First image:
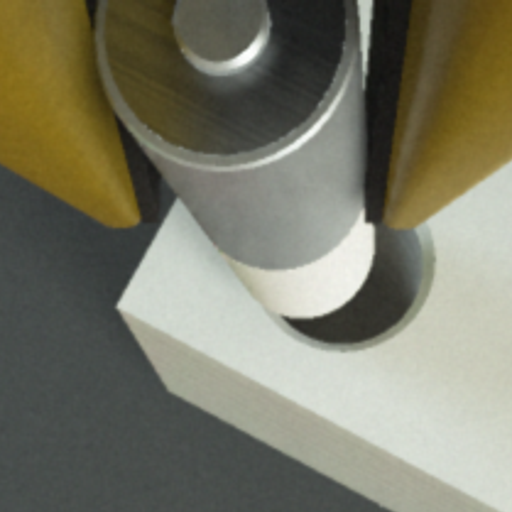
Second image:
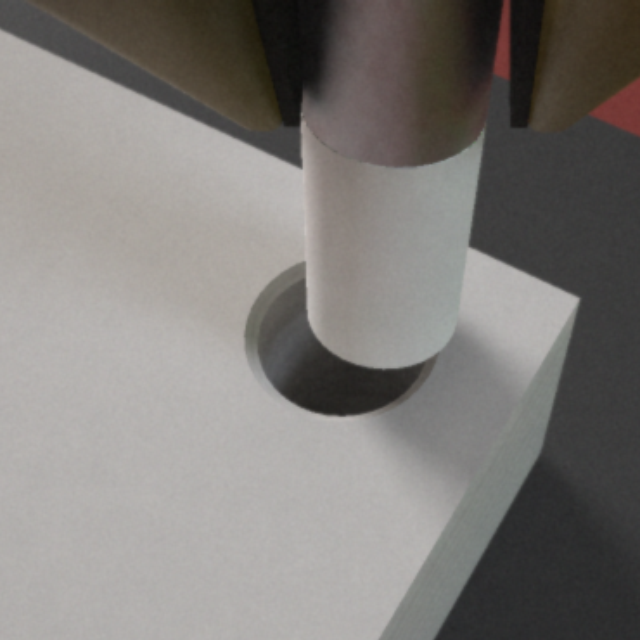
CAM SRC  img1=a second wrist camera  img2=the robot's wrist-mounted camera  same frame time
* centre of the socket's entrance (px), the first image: (342, 261)
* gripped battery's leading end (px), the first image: (302, 246)
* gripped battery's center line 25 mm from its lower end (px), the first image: (275, 171)
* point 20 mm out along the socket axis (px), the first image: (346, 173)
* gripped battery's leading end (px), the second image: (382, 313)
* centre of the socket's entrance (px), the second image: (342, 334)
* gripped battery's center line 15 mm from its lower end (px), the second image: (389, 190)
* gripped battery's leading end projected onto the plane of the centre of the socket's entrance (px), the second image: (383, 335)
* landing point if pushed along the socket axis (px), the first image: (303, 260)
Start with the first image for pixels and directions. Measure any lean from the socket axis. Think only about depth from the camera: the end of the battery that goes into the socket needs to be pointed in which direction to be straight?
Toward the camera
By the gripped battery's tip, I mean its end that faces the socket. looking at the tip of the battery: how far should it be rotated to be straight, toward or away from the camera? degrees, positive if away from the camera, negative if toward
-9.0°
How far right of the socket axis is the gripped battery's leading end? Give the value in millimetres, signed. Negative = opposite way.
-4
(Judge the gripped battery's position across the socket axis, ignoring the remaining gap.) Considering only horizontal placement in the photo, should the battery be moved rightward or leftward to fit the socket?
It should be moved rightward.
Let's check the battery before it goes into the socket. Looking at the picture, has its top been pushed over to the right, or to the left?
Left
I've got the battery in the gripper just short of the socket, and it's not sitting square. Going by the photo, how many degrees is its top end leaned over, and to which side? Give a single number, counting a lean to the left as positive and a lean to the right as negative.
3.6°
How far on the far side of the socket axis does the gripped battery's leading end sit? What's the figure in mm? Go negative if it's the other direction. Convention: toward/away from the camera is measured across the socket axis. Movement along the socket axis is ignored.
0
